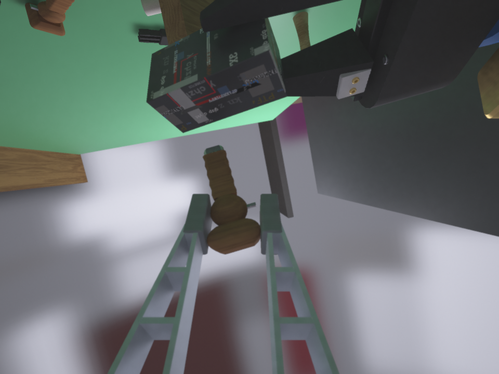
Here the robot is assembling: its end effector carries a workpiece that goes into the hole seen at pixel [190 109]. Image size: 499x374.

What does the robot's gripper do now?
Tilt the workpiece's back end 11° left, pivoting on its tip. Turn it 18° counterclockwise, as seen from its back end. Move the workpiece 12.6 mm left and 21.5 mm closer to the camera. Then push it straight in.
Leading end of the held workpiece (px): (212, 147)
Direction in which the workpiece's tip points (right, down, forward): [-0.27, -0.89, 0.36]
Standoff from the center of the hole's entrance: 9.5 mm
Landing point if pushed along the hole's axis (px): (212, 134)
